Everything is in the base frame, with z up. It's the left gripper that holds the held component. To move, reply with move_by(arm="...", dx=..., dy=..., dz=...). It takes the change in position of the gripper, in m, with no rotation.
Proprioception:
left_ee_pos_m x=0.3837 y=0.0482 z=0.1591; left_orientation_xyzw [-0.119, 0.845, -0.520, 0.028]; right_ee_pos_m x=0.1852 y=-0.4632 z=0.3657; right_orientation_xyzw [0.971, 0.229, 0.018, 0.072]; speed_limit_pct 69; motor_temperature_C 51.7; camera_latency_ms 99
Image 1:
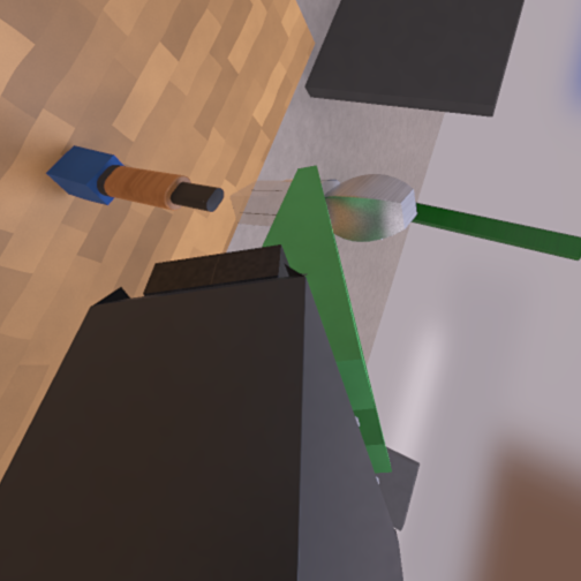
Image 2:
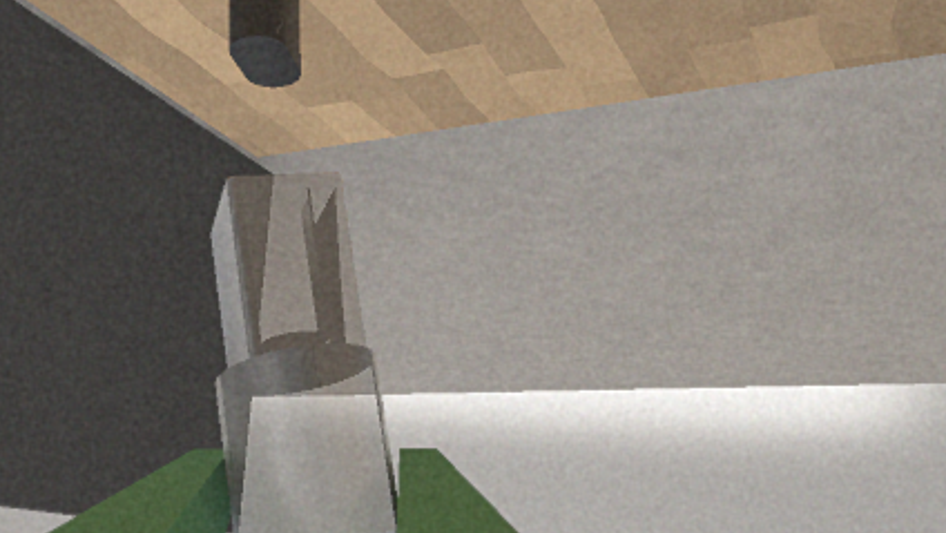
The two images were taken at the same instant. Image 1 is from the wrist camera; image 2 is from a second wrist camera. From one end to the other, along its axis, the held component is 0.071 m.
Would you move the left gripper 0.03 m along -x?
move_by(arm="left", dx=-0.0300, dy=0.0000, dz=0.0000)
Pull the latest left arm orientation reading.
[-0.119, 0.845, -0.520, 0.028]
